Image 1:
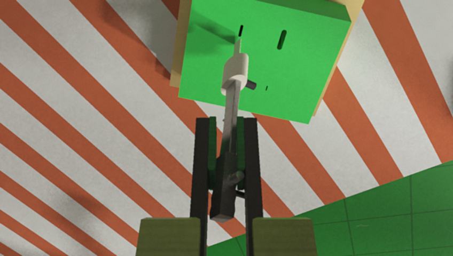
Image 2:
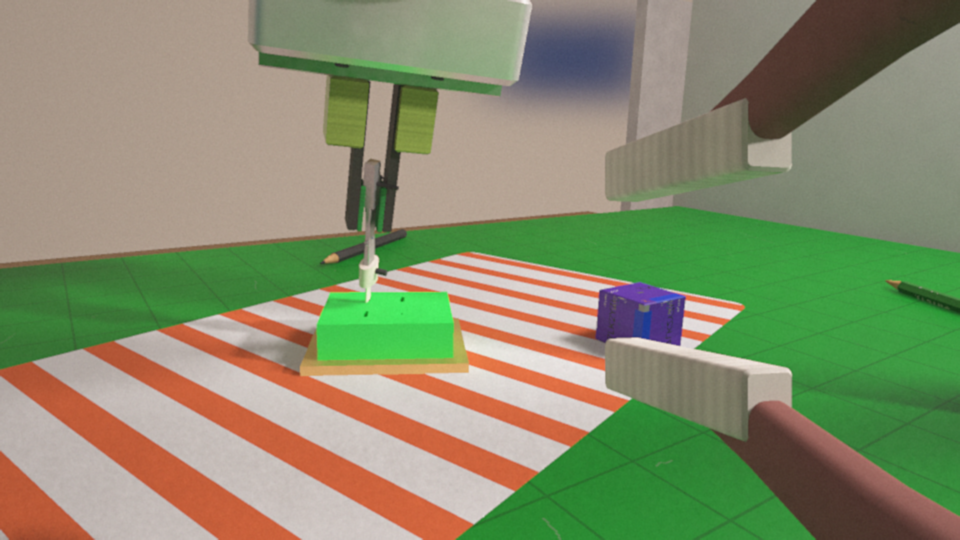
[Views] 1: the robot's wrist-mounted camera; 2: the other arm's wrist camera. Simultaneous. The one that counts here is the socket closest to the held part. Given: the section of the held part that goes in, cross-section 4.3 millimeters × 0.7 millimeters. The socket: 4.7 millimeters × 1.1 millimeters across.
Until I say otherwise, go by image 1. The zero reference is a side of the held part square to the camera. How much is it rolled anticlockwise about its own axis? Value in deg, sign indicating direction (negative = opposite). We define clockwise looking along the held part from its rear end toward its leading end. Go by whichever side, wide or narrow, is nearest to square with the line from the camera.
-28
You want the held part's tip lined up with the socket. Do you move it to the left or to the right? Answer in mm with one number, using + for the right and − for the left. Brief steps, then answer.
Leading end at (237, 41), socket at (240, 30)
Gap along the axis ≈ 0.8 mm
Pushed straight in, it lands at (237, 40)
Its miss has a component of 1.6 px to the left
Scale that way ≈ 2.78 px/mm
Offset = 1.6 / 2.78 = 0.6 mm
Answer: 0.6
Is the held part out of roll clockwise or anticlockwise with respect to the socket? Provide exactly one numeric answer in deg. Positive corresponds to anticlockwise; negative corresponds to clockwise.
-21
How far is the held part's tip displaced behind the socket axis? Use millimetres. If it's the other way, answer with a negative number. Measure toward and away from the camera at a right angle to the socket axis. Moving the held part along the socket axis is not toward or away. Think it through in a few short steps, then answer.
Image 1: leading end at (237, 41), socket at (240, 30)
Image 2: leading end at (367, 300), socket at (368, 299)
Let g be the gap along the axis, d the offset away from image 1's camera, and s the offset to the right in image 1
s ≈ -0.6 mm
In image 1 it looks 4.0 mm out along the axis: 0.43 g + 0.9 d = 4.0
In image 2 it looks -0.4 mm out along the axis: 0.96 g - 0.29 d + 0.01 s = -0.4
Solving: g = 0.8 mm, d = 4.1 mm
Answer: 4.1
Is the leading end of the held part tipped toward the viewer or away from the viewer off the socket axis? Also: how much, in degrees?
Toward, 18°
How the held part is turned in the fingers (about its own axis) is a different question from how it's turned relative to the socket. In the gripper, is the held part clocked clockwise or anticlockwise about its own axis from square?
Clockwise
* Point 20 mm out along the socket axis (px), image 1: (237, 58)
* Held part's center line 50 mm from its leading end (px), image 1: (226, 165)
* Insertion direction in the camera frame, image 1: [0.09, -0.62, 0.78]
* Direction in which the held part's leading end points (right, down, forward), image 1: [0.08, -0.84, 0.54]
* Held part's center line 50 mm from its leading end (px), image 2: (371, 199)
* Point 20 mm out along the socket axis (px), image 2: (368, 256)
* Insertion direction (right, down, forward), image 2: [-0.03, 0.97, 0.24]
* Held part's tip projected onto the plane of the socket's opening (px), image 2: (367, 302)
